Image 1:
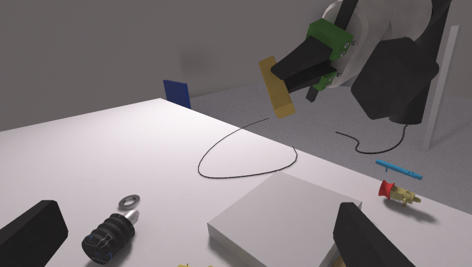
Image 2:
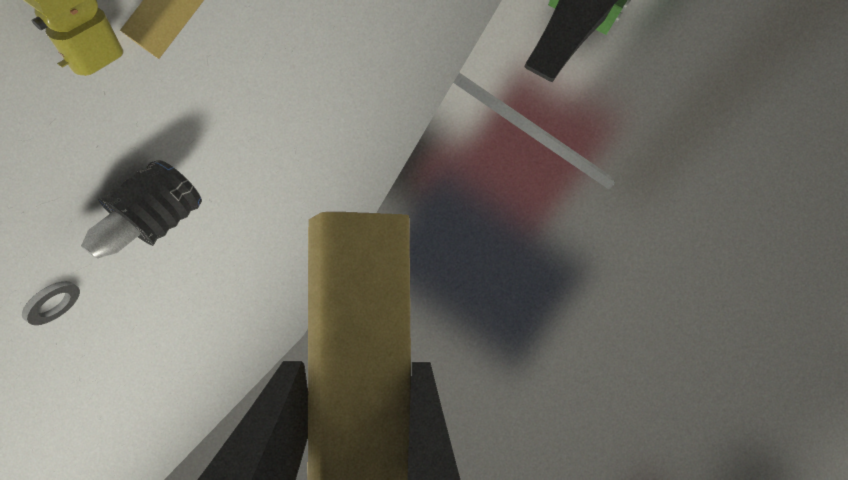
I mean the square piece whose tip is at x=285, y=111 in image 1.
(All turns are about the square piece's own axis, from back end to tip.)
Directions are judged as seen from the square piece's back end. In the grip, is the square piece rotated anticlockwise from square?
no
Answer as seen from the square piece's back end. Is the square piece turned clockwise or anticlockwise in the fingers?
clockwise
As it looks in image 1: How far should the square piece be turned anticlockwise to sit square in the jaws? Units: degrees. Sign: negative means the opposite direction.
-25
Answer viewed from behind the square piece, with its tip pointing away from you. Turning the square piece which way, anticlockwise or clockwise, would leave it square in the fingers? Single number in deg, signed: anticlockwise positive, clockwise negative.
25
